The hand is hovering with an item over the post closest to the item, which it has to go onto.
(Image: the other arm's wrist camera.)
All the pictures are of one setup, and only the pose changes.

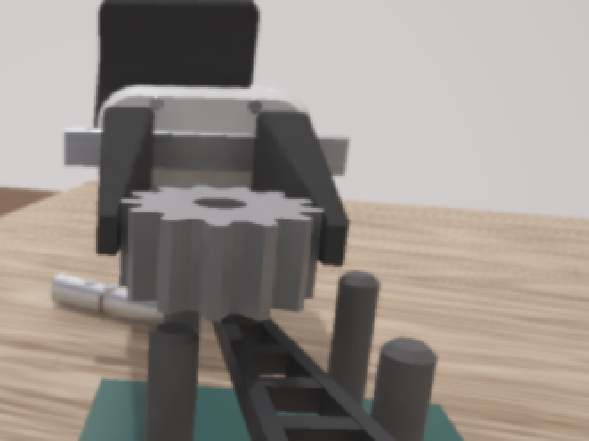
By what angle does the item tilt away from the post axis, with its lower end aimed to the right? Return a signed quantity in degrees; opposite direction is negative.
0
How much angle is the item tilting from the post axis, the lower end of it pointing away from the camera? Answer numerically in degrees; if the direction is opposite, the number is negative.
0
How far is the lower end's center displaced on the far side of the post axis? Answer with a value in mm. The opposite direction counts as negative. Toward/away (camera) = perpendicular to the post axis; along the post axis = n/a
5
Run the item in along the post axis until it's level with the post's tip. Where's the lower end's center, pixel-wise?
(212, 321)
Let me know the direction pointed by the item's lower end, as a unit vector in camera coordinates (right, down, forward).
[-0.02, 0.96, 0.29]

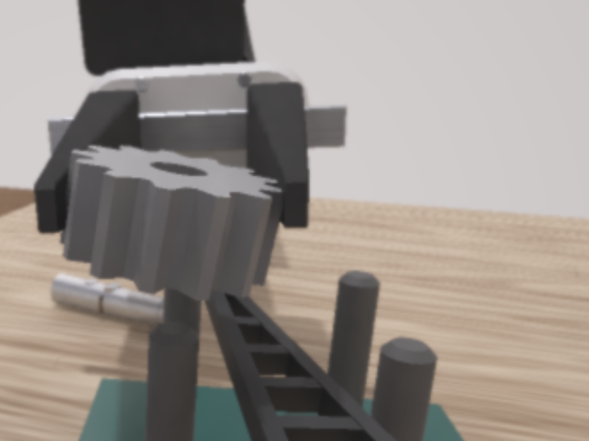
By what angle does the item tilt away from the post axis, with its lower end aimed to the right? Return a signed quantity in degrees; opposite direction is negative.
-8
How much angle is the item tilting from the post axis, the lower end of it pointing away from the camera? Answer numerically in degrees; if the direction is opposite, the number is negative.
2
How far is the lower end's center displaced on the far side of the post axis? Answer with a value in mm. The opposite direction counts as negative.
-4
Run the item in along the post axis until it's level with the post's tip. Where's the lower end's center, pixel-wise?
(159, 335)
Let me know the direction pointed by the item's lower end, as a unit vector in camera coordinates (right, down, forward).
[-0.16, 0.93, 0.32]

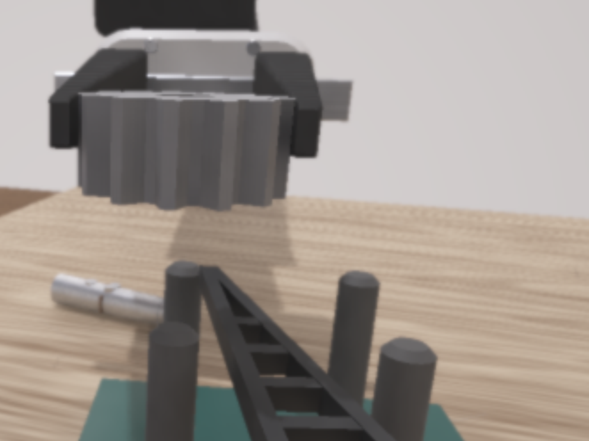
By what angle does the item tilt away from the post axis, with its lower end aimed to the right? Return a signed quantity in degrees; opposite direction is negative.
0
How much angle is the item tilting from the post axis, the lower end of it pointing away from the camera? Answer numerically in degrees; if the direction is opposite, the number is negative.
0
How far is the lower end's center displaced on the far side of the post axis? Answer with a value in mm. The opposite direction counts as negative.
0
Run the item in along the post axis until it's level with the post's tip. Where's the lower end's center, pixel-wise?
(174, 328)
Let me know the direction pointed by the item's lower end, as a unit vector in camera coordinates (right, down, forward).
[-0.02, 0.96, 0.29]

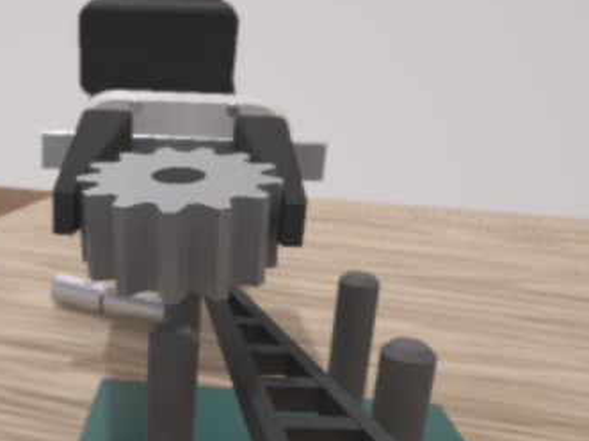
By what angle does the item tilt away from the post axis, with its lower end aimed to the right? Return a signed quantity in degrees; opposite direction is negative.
3
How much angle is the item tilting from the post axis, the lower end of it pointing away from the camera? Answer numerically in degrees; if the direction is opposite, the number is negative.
9
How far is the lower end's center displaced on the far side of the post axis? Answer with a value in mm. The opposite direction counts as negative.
4
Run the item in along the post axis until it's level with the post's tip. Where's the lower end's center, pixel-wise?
(175, 319)
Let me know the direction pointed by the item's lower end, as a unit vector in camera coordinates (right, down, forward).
[0.04, 0.90, 0.44]
